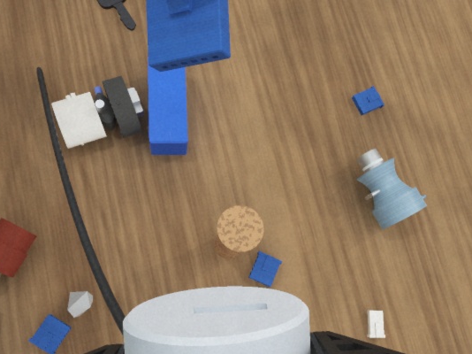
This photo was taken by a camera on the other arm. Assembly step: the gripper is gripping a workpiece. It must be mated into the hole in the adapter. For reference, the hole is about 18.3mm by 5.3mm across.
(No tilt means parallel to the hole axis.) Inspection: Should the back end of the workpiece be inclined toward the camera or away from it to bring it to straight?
The back end should be inclined 6° toward the camera.
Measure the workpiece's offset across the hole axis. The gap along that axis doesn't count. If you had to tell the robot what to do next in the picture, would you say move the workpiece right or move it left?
I'd say move it right.
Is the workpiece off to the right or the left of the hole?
It's off to the left.
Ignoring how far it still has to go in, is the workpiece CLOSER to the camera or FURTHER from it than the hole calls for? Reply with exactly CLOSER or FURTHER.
CLOSER
